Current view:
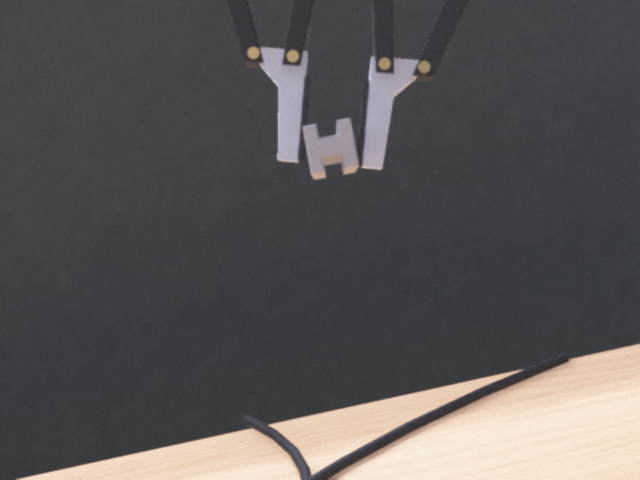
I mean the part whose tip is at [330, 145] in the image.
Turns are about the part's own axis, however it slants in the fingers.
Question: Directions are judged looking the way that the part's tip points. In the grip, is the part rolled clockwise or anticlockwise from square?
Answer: clockwise
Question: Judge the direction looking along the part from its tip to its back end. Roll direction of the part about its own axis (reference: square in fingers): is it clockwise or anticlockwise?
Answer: anticlockwise
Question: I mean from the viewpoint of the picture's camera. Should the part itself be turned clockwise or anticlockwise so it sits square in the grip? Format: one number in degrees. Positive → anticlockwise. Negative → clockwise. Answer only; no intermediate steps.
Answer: -15
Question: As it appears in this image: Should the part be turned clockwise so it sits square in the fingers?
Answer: yes
